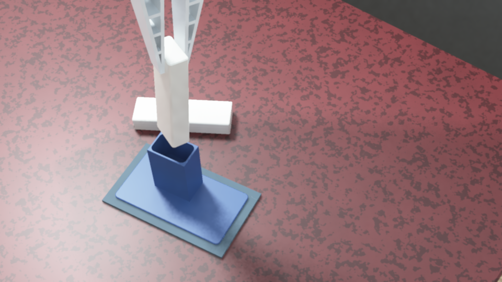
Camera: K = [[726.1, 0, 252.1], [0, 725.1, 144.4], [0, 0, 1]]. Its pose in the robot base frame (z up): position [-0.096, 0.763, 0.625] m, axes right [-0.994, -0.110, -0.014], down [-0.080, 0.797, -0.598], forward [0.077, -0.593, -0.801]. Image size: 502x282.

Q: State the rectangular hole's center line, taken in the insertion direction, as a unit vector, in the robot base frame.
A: [0.00, 0.00, -1.00]
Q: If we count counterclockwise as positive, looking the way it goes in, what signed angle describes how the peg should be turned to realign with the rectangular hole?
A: 30°
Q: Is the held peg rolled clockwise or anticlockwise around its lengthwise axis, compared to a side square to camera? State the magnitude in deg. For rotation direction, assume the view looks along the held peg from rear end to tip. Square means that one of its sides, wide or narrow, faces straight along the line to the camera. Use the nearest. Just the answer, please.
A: anticlockwise, 26°
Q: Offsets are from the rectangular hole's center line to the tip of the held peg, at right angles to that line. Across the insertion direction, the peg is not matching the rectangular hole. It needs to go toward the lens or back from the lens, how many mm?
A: Toward the lens, 2.8 mm.
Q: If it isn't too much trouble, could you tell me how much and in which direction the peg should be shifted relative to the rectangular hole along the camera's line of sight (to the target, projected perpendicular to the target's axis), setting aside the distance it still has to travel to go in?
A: 2.8 mm toward the camera
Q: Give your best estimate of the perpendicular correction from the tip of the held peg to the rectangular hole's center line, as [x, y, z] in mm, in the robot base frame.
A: [1.8, 3.6, 0.0]
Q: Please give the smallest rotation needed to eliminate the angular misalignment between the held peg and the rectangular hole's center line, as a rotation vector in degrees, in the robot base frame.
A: [-4, 4, 0]
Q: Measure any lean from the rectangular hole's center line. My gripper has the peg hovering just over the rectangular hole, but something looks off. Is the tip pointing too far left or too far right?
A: Too far left.
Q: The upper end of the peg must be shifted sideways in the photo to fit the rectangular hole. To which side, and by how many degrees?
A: Left, 5°
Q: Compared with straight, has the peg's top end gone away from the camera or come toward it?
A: Away
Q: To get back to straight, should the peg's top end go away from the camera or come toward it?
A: Toward
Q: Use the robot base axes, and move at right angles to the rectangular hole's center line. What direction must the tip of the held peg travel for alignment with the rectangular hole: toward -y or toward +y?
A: +y
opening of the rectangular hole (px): (172, 148)
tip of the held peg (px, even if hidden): (173, 133)
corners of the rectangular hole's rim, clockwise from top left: (162, 132), (196, 146), (183, 164), (149, 149)
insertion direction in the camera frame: [0.01, 0.60, 0.80]
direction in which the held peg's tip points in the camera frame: [-0.06, 0.65, 0.76]
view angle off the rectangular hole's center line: 37°
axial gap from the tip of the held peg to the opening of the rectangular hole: 18.4 mm
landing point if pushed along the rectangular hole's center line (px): (175, 145)
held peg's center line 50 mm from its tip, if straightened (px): (167, 98)
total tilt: 5°
